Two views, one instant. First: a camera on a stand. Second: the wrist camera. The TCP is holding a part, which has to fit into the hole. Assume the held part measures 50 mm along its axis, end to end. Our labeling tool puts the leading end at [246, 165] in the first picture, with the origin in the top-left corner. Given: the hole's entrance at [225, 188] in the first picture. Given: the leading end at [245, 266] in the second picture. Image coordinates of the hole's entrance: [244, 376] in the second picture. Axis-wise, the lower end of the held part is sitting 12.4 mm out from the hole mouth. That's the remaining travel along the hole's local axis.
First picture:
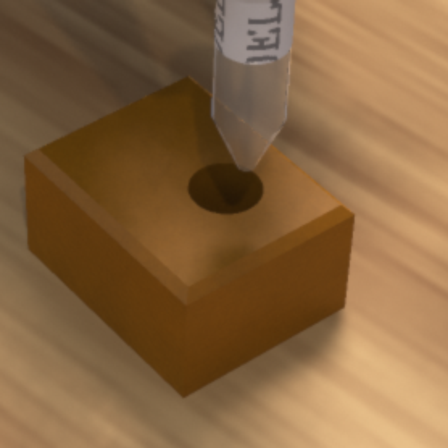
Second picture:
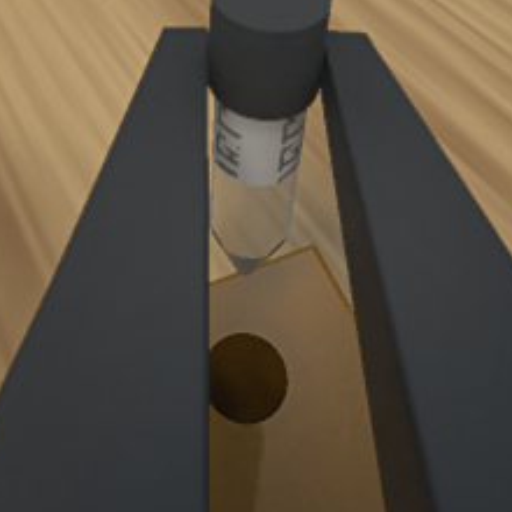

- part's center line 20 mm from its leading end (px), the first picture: [252, 64]
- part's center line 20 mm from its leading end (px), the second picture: [254, 173]
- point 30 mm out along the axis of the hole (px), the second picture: [259, 243]
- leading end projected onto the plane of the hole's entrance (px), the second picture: [240, 316]
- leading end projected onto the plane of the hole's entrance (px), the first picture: [242, 223]

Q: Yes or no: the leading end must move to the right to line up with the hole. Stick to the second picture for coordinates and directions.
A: yes

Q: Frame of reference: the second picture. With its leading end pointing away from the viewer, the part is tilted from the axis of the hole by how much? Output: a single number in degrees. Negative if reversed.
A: 0

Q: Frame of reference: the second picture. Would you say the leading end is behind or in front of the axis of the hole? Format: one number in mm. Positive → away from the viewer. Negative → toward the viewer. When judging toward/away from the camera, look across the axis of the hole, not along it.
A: 9
